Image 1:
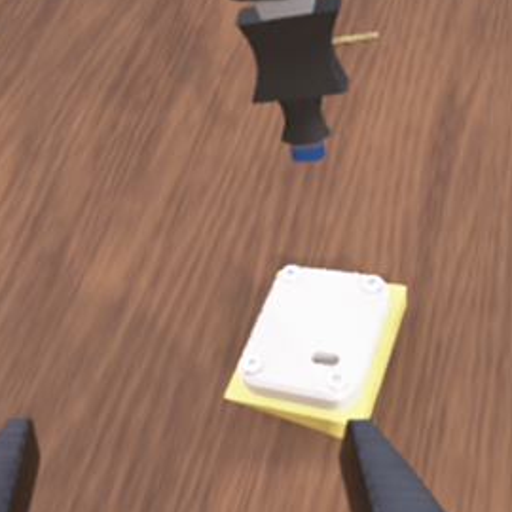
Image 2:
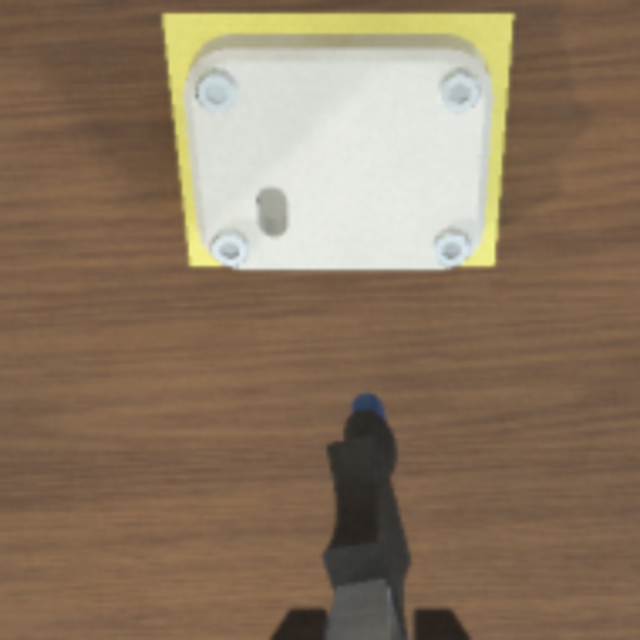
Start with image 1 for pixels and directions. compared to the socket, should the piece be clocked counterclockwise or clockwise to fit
clockwise
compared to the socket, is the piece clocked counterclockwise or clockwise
counterclockwise
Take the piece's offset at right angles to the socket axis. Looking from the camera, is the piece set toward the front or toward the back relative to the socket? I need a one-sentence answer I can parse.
It is set toward the back.
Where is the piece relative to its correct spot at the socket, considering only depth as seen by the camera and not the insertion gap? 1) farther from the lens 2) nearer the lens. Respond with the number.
1
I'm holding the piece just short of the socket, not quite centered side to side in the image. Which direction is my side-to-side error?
Rightward.
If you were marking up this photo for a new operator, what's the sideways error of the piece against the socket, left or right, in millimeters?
Right, 4.0 mm
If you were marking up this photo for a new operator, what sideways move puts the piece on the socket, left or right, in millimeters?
Left, 4.0 mm
